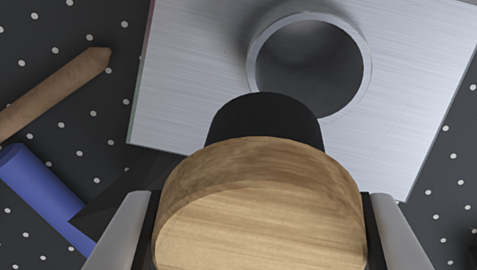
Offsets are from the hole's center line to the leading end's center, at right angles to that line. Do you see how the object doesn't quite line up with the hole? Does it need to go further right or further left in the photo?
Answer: It needs to go further right.
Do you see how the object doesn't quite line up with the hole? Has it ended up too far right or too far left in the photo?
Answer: It's ended up too far left.
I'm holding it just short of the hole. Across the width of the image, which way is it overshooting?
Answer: To the left.
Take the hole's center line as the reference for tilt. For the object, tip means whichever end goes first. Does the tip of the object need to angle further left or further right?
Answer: Further left
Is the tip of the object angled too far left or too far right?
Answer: Too far right
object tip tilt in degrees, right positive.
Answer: 3
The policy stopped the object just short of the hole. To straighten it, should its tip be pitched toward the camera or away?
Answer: Its tip should be pitched away from the camera.
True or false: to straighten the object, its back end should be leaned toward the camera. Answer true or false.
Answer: true
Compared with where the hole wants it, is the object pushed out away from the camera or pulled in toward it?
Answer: Pushed out
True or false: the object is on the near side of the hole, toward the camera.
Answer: False
